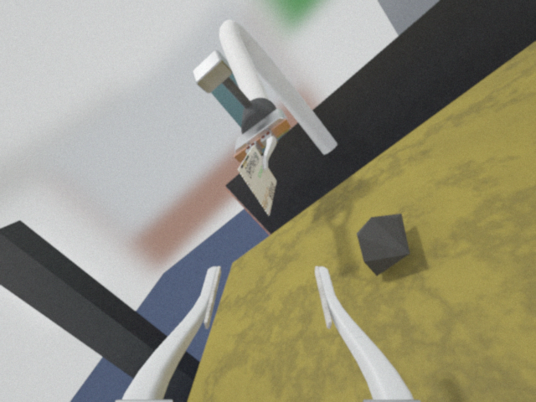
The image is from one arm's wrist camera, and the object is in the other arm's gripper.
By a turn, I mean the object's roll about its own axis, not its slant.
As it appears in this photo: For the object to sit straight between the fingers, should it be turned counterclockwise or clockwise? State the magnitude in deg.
4° counterclockwise
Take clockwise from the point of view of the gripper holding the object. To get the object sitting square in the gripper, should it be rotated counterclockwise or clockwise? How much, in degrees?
4° clockwise
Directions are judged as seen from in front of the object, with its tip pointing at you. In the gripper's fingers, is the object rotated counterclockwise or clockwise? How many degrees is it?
4° clockwise
